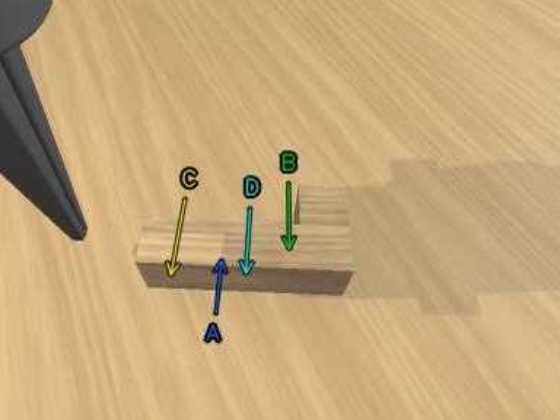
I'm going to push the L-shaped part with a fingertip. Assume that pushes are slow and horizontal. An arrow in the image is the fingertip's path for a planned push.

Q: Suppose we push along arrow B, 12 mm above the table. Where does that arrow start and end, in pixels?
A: From [288, 183] to [289, 248]

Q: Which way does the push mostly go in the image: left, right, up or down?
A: down

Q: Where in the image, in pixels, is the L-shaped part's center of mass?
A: [262, 249]

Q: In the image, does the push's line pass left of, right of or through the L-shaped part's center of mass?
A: Right of it

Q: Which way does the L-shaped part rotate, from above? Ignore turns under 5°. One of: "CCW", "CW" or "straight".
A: CW
